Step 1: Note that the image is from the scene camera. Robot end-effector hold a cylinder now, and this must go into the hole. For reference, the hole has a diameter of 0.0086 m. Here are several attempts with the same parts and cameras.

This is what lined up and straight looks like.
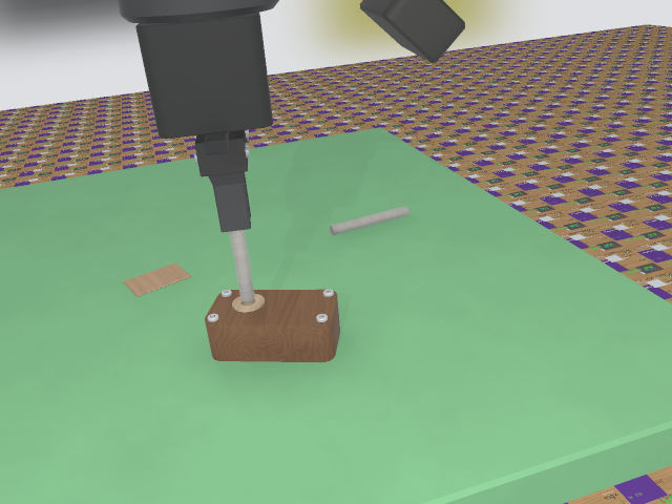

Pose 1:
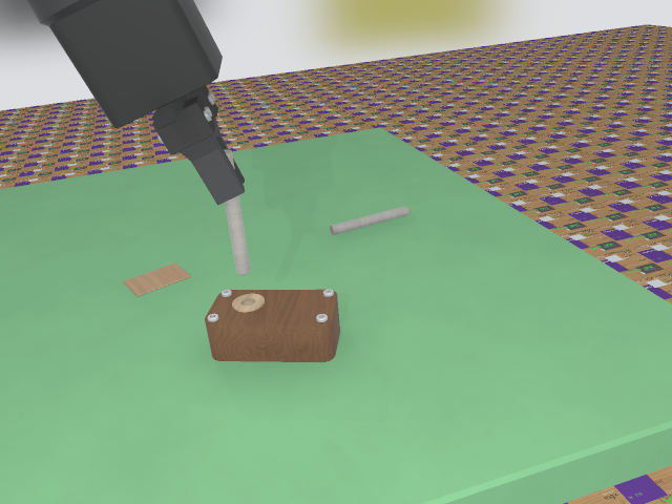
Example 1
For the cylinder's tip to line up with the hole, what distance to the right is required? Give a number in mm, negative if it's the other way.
-0.1

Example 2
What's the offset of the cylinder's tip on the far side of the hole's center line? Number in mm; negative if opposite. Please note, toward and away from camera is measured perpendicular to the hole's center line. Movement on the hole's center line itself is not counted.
0.0
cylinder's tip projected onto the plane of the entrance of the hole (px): [248, 301]

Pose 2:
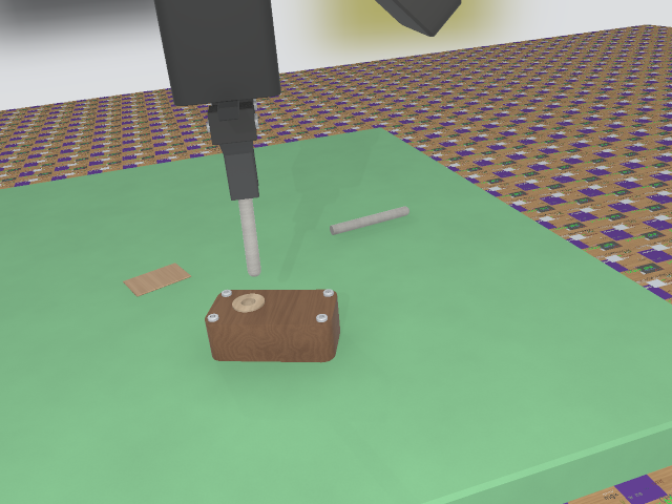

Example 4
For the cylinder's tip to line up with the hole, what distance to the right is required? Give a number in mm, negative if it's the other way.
-6.3

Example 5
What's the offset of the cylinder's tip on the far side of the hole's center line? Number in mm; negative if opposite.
11.8
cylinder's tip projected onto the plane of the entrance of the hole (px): [257, 290]

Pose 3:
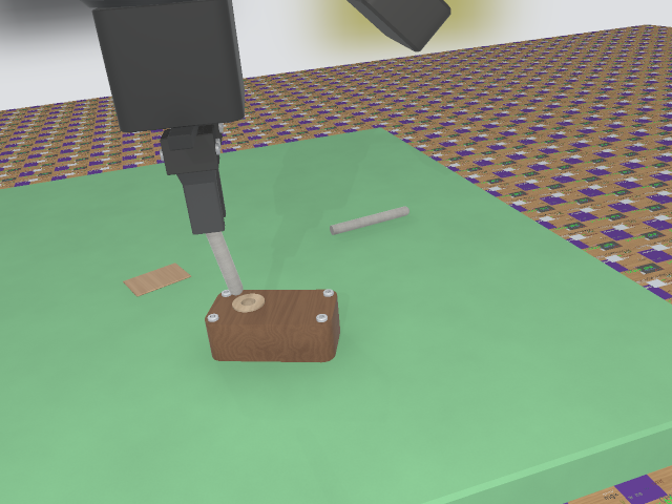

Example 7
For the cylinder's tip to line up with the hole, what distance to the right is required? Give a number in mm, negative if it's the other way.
5.1

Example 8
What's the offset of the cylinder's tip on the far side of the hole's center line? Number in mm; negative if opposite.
-5.6
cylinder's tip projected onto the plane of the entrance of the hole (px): [240, 308]

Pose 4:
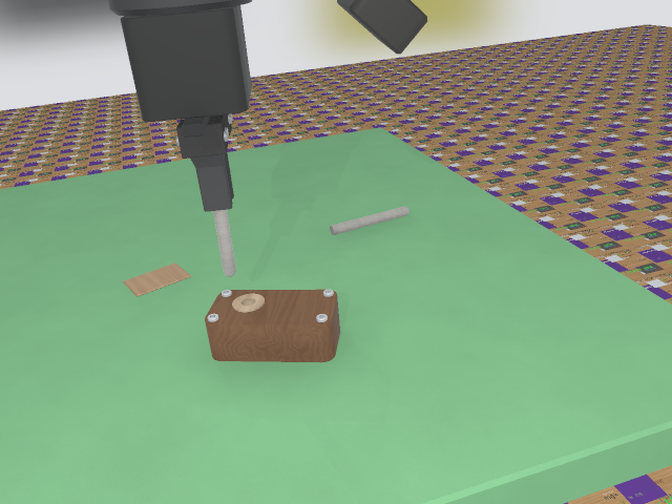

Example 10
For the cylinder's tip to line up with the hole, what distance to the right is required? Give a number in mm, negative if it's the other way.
8.1

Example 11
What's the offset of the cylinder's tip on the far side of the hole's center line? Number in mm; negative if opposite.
33.5
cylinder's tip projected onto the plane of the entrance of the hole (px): [231, 278]

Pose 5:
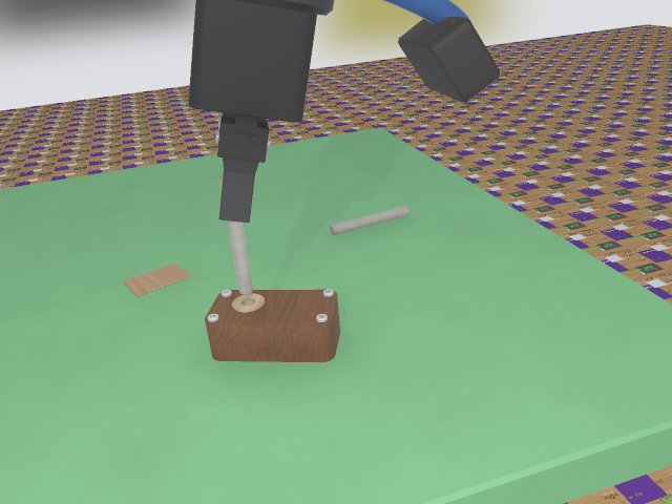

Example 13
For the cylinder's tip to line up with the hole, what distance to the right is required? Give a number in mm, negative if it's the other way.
0.2

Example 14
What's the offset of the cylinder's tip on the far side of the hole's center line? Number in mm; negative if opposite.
0.0
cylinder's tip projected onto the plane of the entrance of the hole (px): [248, 301]
